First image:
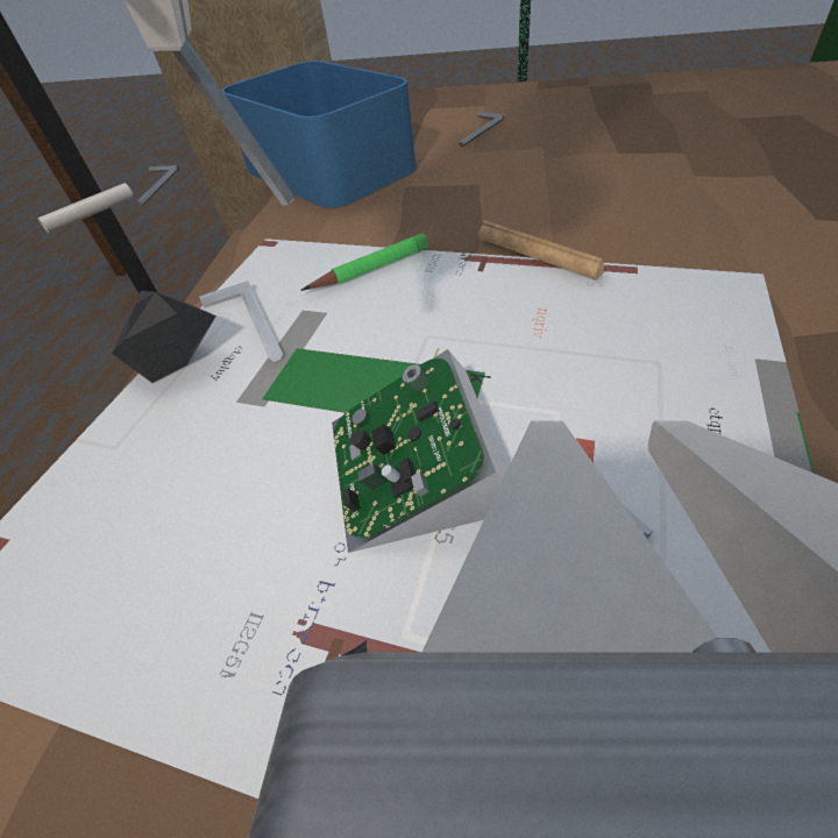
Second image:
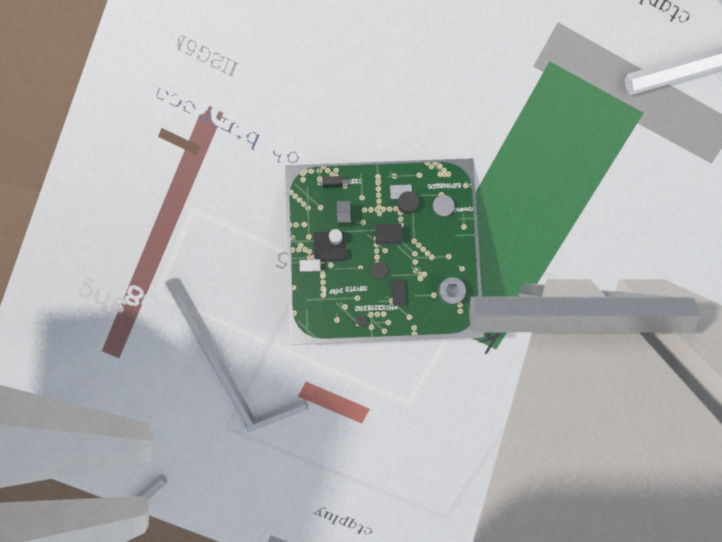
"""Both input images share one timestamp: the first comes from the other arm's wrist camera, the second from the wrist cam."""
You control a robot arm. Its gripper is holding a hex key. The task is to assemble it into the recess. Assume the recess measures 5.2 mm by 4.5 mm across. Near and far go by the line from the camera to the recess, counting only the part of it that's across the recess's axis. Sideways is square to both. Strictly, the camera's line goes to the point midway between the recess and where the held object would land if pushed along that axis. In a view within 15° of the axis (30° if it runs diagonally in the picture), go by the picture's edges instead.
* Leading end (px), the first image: (288, 201)
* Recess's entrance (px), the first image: (411, 373)
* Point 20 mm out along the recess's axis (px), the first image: (383, 344)
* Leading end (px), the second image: (528, 293)
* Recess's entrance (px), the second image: (452, 290)
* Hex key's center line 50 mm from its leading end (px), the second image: (610, 305)
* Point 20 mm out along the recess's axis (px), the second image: (461, 284)
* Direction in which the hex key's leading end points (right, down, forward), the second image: [-0.01, -0.01, 1.00]
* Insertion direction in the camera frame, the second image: [0.00, 0.12, 0.99]
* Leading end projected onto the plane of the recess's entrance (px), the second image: (471, 314)
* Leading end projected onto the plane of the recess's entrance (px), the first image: (424, 353)
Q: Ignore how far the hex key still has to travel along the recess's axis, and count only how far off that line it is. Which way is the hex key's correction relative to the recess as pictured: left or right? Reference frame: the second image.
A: Left
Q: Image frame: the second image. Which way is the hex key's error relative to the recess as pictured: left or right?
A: Right
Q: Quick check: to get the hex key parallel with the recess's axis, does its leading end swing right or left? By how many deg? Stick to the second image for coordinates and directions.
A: 0 degrees
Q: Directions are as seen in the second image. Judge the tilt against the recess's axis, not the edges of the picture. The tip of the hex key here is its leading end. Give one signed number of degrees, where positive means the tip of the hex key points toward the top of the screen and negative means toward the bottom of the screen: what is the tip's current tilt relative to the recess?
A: 7
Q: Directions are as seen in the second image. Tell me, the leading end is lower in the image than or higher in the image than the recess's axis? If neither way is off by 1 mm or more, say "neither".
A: Lower
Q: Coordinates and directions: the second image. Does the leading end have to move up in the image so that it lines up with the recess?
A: Yes
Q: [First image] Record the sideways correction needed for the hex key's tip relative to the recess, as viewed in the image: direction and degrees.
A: Right, 7°
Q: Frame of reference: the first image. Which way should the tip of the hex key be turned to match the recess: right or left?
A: Right
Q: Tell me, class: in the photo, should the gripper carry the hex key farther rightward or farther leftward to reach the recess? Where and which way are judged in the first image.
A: It should carry it farther leftward.
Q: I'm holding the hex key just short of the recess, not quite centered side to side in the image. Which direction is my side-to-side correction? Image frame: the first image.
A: Leftward.
